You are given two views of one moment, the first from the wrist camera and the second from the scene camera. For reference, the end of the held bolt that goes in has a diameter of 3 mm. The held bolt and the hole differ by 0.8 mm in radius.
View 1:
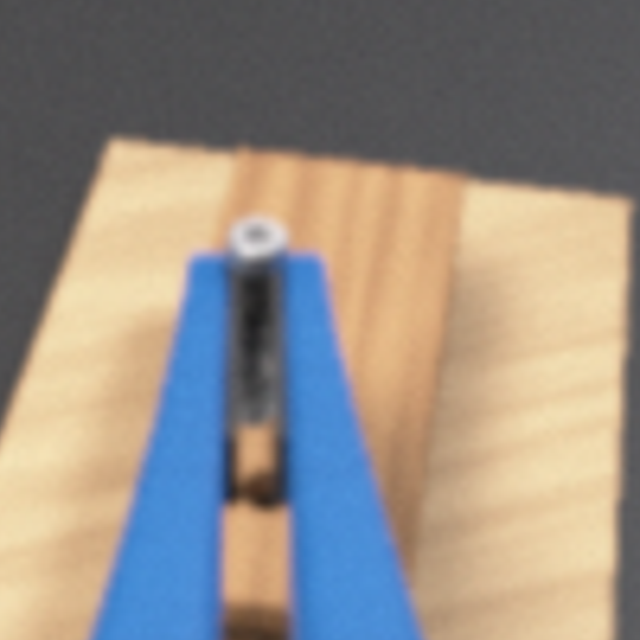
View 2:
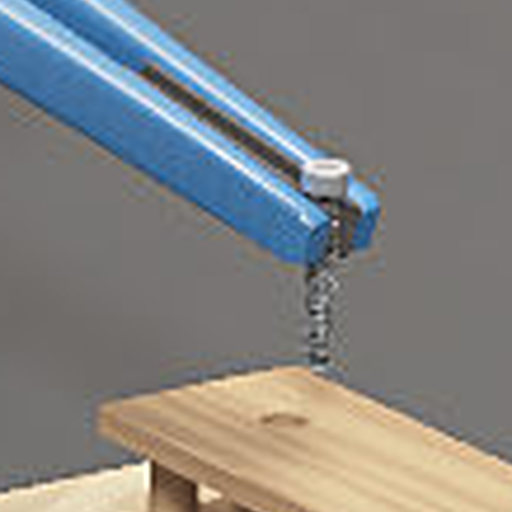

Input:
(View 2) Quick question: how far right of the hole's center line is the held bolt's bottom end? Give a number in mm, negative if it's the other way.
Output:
2.8

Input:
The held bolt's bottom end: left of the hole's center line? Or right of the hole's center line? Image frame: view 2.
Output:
right

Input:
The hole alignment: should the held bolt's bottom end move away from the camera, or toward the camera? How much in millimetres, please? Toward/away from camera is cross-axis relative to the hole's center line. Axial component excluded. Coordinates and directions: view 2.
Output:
1.0 mm away

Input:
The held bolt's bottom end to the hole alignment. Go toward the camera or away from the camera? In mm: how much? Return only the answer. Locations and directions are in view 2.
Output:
1.0 mm away

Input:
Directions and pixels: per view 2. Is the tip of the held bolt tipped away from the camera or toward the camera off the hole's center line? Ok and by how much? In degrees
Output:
1° away

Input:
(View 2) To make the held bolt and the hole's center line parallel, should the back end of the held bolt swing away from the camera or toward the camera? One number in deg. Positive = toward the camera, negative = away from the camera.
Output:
-1

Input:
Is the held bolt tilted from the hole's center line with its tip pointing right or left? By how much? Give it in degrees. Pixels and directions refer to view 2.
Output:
0°

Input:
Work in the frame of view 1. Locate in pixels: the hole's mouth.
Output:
(266, 489)

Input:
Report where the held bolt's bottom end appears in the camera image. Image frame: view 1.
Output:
(253, 417)

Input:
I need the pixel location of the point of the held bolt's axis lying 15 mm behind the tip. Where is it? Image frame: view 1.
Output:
(256, 285)

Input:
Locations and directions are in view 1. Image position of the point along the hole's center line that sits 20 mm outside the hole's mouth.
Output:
(270, 319)

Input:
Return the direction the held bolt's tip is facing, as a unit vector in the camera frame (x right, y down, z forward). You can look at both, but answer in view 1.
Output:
[-0.02, 0.74, 0.67]

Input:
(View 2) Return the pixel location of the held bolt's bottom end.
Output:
(316, 364)

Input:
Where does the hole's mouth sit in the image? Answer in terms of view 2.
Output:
(284, 418)

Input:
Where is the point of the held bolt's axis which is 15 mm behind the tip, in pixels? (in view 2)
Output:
(323, 217)

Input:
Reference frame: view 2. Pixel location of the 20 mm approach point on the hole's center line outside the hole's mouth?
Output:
(292, 222)

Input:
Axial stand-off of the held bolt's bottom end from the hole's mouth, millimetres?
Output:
6.0 mm

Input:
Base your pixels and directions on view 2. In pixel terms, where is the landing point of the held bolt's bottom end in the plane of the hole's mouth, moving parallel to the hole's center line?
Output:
(313, 423)

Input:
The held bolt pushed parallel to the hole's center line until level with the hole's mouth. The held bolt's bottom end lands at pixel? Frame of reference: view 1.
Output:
(252, 465)
